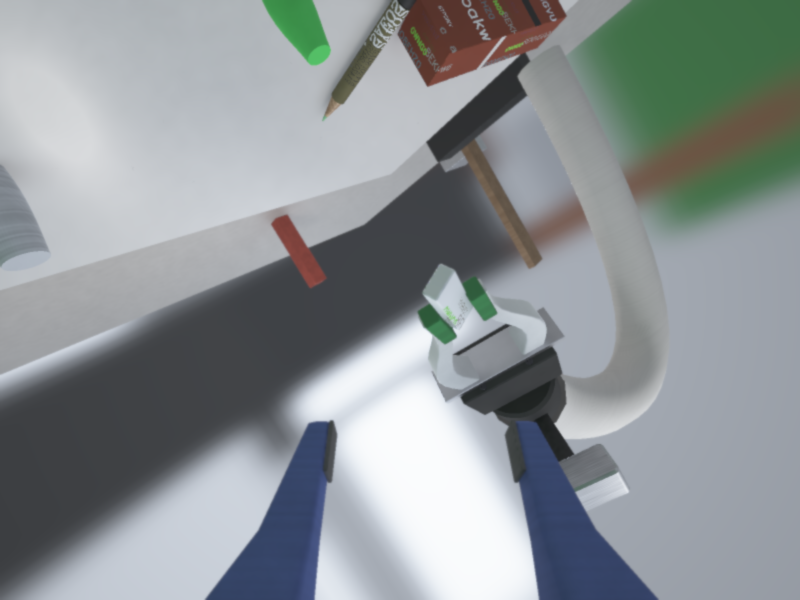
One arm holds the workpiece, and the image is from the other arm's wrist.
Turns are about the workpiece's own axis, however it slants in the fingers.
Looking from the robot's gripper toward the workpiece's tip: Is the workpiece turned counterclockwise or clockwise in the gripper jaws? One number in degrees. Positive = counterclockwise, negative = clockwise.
-31

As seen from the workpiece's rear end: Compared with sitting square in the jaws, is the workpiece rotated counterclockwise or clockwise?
Clockwise
